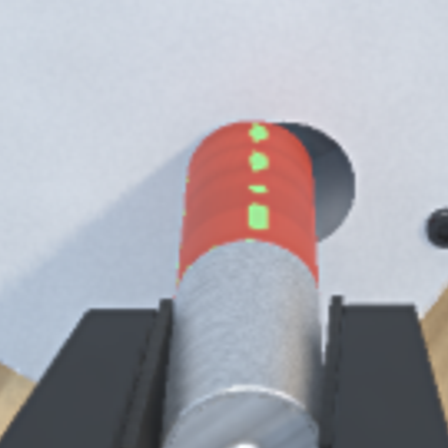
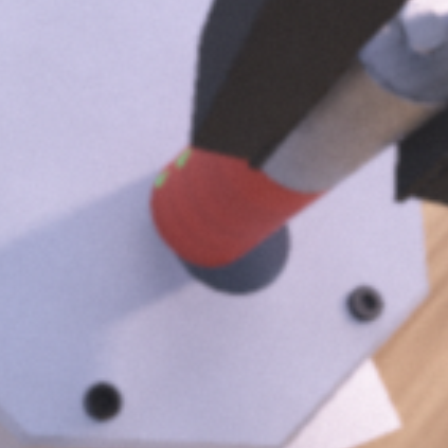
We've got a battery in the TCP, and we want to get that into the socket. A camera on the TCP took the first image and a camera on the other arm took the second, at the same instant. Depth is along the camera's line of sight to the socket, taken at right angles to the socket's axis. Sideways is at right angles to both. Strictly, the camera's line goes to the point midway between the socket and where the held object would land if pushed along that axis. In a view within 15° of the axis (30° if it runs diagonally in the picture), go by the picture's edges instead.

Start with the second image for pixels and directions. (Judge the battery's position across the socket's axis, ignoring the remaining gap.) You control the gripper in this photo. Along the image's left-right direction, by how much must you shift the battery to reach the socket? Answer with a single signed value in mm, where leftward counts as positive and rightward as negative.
-4.3 mm
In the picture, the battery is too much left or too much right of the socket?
Too much left
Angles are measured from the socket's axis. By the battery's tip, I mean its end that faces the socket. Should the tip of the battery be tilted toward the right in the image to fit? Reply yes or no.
yes
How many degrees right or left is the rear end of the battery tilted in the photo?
4° right.
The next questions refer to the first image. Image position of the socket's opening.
[285, 186]
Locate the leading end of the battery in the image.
[249, 175]
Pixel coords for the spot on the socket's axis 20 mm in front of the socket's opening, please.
[276, 277]
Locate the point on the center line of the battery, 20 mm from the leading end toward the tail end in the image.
[248, 270]
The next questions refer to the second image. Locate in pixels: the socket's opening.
[230, 233]
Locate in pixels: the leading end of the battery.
[202, 211]
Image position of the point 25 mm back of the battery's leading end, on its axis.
[295, 134]
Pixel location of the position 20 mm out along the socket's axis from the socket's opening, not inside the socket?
[295, 168]
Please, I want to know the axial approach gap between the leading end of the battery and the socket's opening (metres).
0.0006 m
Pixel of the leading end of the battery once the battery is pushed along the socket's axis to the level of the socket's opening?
[201, 213]
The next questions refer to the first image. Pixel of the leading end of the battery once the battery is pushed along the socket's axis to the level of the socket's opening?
[250, 173]
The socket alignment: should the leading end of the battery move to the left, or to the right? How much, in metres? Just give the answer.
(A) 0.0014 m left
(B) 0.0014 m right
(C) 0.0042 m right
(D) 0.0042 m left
C
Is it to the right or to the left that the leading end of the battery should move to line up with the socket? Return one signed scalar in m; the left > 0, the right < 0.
-0.0042
